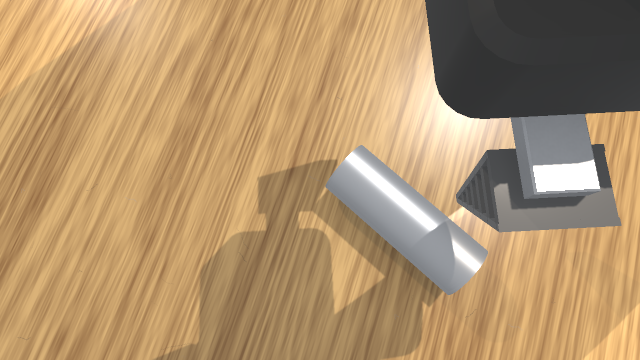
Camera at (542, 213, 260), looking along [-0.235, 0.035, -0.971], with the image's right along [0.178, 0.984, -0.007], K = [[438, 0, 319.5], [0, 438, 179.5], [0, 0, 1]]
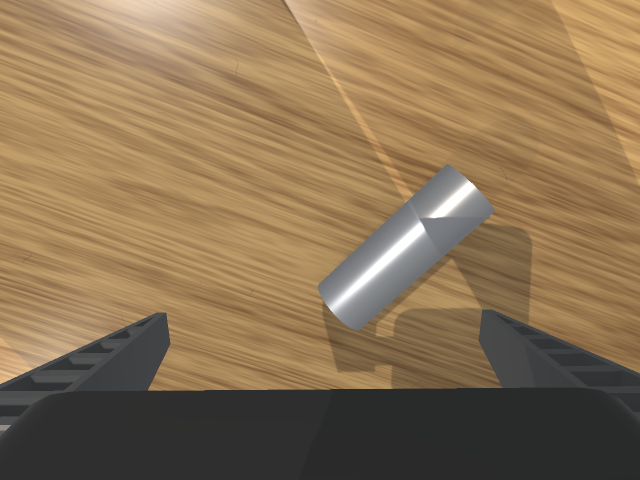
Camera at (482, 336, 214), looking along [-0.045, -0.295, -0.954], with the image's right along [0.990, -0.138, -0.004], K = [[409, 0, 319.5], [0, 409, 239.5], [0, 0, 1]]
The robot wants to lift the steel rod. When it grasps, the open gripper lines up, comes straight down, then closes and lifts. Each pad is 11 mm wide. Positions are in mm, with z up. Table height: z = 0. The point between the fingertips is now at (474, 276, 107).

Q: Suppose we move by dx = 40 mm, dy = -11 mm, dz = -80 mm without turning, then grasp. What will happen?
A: It slips out of the fingers as they lift.

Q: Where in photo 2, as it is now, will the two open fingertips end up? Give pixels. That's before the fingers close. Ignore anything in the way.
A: (312, 255) and (502, 253)

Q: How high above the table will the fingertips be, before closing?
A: 27 mm
